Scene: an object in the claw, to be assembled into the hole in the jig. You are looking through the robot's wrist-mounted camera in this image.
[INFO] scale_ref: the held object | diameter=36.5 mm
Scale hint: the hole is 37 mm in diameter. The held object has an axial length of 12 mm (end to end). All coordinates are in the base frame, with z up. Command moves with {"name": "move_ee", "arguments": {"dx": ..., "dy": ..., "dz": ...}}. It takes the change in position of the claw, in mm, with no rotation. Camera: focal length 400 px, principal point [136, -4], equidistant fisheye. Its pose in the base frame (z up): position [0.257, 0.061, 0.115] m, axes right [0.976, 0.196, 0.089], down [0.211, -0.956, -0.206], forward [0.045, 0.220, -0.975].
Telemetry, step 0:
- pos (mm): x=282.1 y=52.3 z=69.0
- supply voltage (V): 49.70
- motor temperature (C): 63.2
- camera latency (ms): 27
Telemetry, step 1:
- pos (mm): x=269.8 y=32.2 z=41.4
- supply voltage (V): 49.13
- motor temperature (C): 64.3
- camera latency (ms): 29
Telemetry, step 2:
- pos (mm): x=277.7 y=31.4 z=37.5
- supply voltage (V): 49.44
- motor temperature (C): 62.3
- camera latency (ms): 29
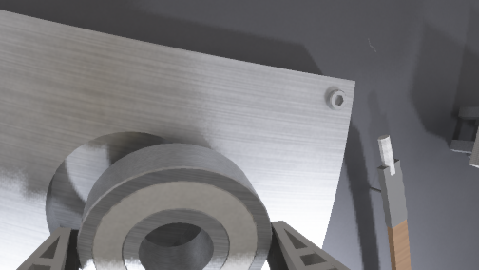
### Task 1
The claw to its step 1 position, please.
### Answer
{"name": "move_ee", "arguments": {"dx": -7.9, "dy": 0.8, "dz": 3.9}}
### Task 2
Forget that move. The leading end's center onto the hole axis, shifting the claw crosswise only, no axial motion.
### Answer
{"name": "move_ee", "arguments": {"dx": -8.4, "dy": -1.0, "dz": 0.0}}
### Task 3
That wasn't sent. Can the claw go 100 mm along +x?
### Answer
{"name": "move_ee", "arguments": {"dx": 100.0, "dy": 0.0, "dz": 0.0}}
